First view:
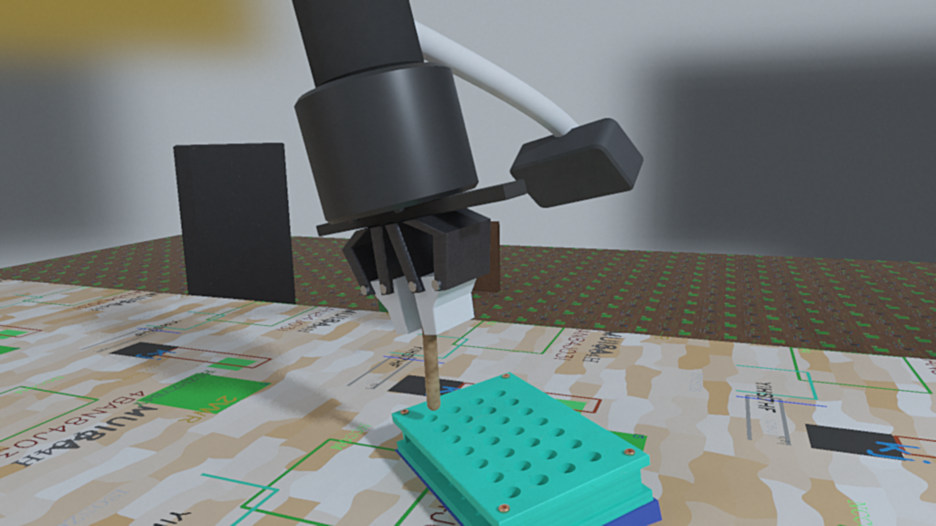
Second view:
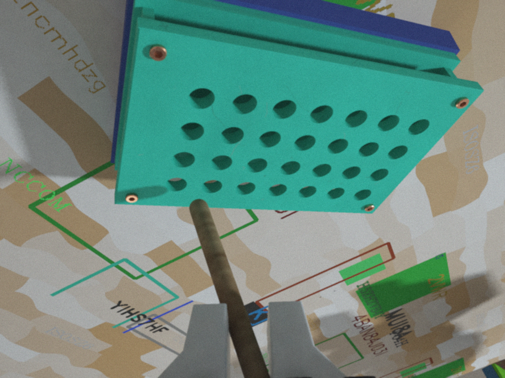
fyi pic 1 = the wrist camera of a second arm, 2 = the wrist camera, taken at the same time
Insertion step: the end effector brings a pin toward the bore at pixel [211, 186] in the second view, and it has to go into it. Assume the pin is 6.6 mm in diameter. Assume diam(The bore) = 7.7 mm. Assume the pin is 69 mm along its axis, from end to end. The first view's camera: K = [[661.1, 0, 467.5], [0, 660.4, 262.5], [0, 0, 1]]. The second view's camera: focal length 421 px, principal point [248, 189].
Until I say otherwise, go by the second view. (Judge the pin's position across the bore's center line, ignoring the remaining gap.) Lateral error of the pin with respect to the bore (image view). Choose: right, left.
Left
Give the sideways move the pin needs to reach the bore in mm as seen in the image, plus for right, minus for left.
+6.2 mm
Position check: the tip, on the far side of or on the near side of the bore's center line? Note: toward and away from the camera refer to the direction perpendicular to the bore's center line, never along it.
near side
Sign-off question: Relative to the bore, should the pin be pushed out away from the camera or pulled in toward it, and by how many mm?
Out away from the camera, 2.5 mm
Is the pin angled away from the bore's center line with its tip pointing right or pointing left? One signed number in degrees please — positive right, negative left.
-9
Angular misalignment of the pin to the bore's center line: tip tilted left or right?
left
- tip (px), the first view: [434, 409]
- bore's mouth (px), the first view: [441, 428]
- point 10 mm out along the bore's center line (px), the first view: [438, 409]
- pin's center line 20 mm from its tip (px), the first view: [431, 373]
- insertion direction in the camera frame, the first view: [0.14, 0.96, 0.25]
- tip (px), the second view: [196, 201]
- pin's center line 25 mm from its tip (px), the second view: [217, 262]
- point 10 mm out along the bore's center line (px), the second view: [215, 208]
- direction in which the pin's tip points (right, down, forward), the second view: [-0.34, -0.76, 0.56]
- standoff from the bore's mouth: 0.72 cm
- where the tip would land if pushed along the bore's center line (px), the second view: [194, 185]
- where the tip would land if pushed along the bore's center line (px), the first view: [436, 423]
